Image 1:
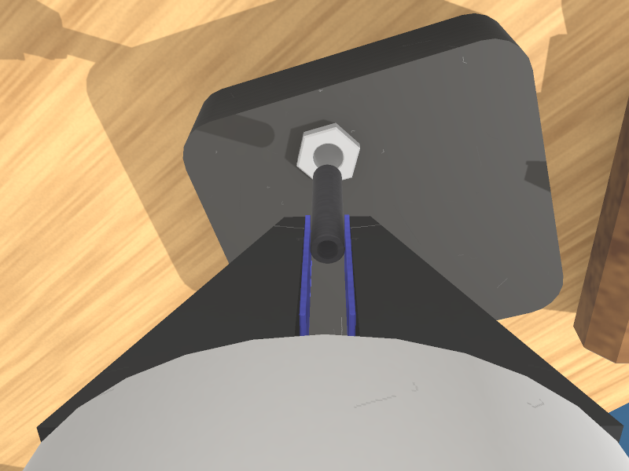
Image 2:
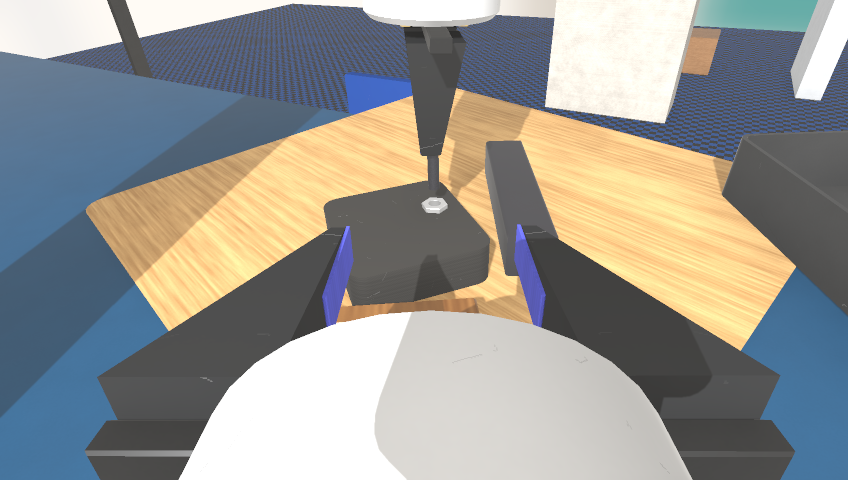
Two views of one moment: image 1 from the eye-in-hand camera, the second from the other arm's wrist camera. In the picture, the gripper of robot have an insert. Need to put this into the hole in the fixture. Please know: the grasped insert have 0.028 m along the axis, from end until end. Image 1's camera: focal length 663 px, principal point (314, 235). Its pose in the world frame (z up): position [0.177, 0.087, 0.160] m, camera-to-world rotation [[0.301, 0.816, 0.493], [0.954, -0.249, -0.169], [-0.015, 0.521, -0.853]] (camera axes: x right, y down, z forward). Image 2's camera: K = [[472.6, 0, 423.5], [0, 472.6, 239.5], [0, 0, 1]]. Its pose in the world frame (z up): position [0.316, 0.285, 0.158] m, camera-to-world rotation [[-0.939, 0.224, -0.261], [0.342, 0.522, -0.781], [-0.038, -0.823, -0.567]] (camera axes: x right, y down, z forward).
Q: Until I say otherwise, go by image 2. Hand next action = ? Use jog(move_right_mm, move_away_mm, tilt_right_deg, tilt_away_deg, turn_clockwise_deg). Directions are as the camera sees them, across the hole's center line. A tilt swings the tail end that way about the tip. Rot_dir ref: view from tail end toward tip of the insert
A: jog(0.2, -0.2, 0, 0, 0)
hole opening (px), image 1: (328, 158)
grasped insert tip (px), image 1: (327, 177)
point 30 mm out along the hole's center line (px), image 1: (328, 226)
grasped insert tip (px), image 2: (433, 187)
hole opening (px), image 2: (434, 202)
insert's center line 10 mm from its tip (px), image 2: (433, 171)
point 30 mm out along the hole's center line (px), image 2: (433, 153)
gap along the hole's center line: 9.5 mm
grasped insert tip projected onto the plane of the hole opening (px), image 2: (434, 202)
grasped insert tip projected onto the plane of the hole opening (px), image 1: (327, 158)
